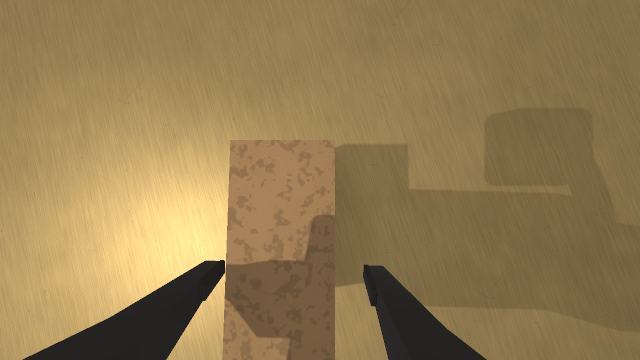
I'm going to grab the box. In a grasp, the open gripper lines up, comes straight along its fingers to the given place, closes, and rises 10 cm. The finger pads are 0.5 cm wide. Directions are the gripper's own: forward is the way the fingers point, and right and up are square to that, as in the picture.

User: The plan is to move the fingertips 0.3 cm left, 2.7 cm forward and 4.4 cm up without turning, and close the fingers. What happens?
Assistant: It's held firmly, and lifts cleanly.
